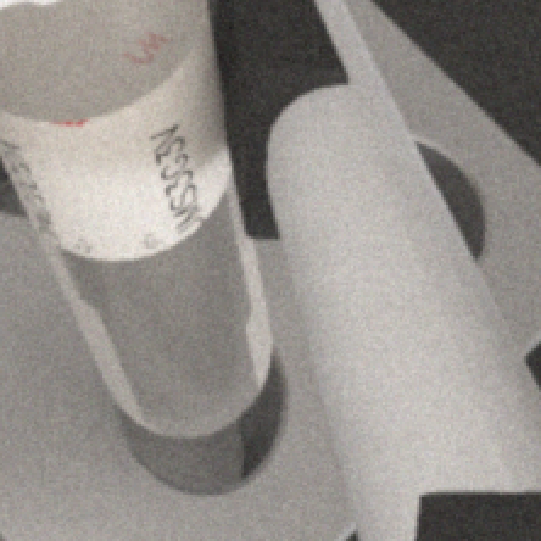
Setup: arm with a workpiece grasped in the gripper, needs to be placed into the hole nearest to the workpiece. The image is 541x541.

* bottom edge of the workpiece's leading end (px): (188, 429)
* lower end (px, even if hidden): (185, 342)
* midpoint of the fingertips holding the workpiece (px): (96, 21)
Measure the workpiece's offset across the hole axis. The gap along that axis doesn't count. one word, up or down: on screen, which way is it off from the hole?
up
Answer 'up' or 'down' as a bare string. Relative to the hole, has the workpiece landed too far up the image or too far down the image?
up
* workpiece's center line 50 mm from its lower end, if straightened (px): (224, 225)
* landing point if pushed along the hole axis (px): (175, 371)
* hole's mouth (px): (199, 388)
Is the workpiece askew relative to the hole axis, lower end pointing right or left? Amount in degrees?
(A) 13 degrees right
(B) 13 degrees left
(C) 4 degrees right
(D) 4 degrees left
A
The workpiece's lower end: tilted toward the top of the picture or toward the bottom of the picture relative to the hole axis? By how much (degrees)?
down, 8 degrees
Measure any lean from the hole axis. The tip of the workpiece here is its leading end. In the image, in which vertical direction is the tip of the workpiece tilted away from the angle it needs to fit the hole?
Down
